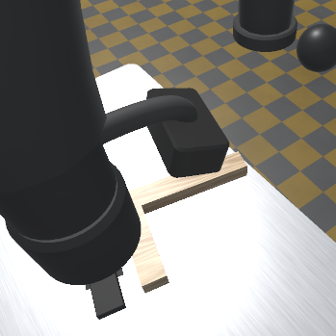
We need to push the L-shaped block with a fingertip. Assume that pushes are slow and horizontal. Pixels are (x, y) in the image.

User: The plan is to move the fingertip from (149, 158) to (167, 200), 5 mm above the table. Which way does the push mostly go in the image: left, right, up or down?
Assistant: down

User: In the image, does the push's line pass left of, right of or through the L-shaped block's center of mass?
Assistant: Through it

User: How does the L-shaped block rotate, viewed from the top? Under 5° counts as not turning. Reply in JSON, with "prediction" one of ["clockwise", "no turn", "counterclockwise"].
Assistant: {"prediction": "no turn"}
